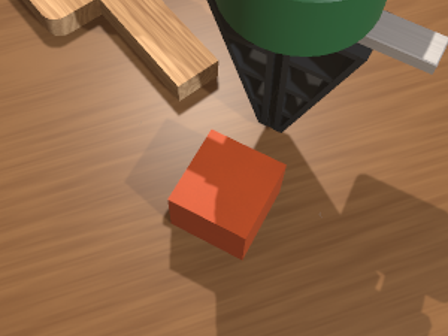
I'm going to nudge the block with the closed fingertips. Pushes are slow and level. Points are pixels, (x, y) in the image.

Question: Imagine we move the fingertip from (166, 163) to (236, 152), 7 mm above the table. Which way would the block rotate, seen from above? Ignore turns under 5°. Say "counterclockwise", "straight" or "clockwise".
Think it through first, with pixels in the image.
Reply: In the image, it goes mostly right.
The center of mass is at (226, 195). Projected to the push's height, it's at (226, 201).
The push's line passes above the center of mass.
Pushing right, above the center of mass, turns it clockwise.
Answer: clockwise
